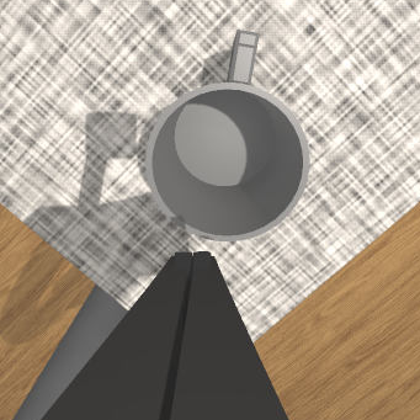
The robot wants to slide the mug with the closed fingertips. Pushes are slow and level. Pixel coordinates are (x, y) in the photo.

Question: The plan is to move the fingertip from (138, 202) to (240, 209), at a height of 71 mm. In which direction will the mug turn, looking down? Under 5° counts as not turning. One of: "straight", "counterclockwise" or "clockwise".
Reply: counterclockwise
